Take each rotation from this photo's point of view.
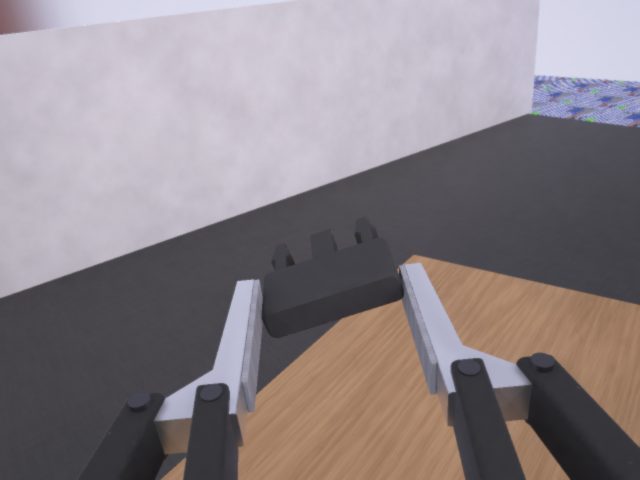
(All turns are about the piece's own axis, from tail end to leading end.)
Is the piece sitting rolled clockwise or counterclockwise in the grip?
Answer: counterclockwise
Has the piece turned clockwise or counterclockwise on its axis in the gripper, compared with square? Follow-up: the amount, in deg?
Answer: 13° counterclockwise
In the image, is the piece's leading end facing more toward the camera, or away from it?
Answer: away
